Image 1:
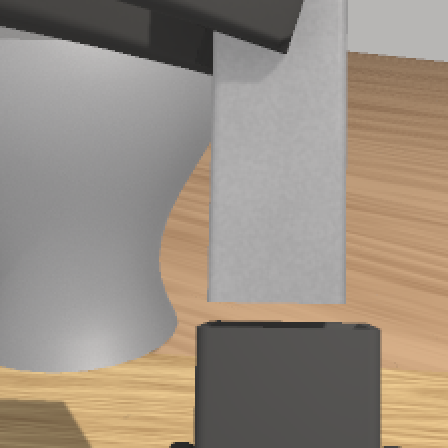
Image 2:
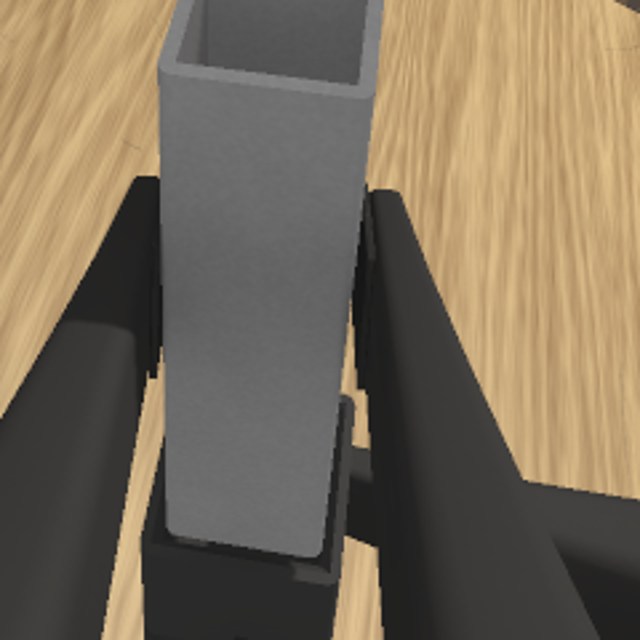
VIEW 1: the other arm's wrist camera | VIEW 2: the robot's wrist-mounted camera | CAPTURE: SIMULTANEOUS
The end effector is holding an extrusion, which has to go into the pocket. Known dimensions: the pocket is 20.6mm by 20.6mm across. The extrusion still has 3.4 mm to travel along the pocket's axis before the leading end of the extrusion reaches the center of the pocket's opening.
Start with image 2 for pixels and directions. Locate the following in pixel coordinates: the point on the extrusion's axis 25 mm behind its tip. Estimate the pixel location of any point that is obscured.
[260, 354]
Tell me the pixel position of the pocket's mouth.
[253, 469]
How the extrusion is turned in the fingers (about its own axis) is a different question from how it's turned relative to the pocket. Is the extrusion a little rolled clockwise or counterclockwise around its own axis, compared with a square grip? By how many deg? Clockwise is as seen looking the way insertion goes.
6° clockwise
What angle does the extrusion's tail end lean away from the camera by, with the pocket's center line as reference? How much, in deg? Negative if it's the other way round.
0
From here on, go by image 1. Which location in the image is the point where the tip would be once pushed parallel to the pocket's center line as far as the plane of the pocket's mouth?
[276, 324]
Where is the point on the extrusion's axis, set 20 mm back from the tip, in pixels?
[279, 172]
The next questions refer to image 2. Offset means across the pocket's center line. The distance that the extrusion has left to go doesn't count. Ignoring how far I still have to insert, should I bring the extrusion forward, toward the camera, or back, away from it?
I should bring it back.
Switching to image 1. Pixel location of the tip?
[277, 302]
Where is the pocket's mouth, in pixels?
[288, 324]
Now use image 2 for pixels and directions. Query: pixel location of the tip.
[254, 468]
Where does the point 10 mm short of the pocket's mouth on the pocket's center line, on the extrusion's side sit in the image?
[255, 426]
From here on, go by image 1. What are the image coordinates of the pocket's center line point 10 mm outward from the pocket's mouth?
[289, 259]
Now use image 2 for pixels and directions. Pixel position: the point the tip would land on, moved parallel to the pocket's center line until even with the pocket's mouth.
[253, 482]
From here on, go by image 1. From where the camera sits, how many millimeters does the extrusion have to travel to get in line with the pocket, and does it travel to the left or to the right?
2 mm, to the right
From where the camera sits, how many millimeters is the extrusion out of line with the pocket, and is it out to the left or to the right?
2 mm, to the left
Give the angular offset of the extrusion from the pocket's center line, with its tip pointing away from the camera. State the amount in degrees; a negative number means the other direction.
0
